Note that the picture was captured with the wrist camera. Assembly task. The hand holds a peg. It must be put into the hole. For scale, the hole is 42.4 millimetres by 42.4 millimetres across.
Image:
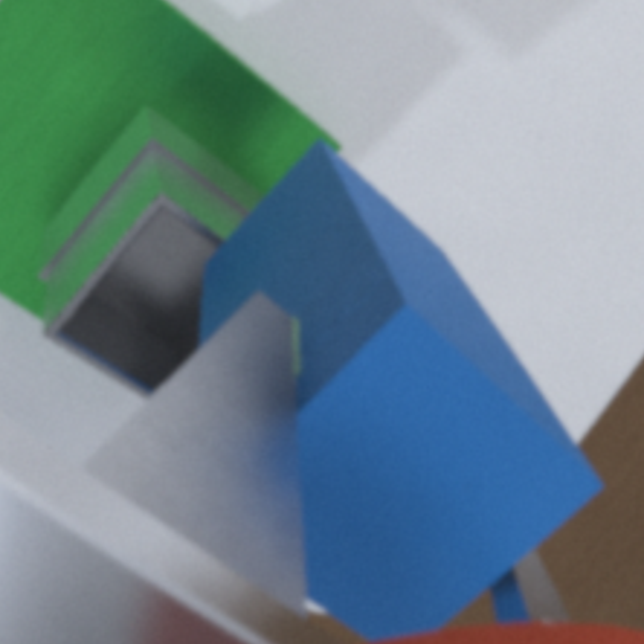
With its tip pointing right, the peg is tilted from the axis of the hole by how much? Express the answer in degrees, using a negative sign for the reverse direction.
5

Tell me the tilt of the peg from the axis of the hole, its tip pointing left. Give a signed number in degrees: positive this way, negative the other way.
-5

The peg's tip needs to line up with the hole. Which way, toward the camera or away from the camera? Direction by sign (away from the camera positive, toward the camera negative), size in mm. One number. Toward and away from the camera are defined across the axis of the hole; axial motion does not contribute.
8.7

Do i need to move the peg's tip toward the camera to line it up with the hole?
no

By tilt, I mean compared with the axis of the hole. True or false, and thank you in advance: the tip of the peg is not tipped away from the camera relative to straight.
False

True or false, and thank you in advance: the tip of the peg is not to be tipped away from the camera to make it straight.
True

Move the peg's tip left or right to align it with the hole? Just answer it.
left
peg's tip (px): (324, 255)
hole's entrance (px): (174, 317)
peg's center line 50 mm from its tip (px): (350, 335)
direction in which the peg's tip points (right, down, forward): [-0.06, -0.49, 0.87]
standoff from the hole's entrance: 9.7 mm
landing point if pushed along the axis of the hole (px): (315, 239)
